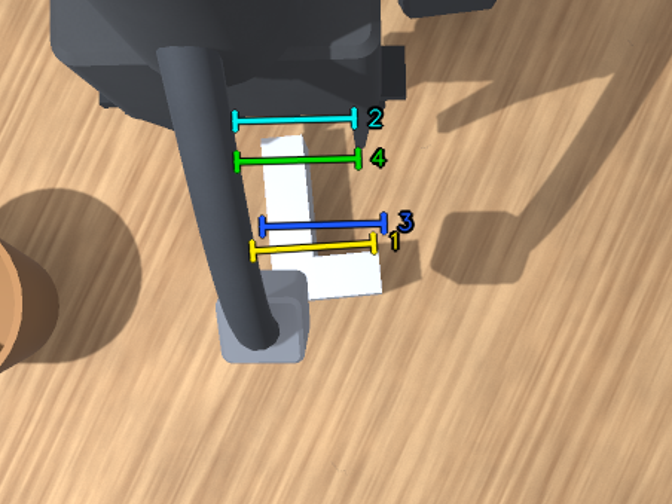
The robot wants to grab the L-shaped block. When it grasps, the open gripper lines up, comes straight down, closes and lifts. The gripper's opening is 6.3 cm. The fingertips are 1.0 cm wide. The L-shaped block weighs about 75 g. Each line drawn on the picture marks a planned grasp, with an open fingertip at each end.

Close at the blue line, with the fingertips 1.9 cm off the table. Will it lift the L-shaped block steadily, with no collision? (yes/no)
yes
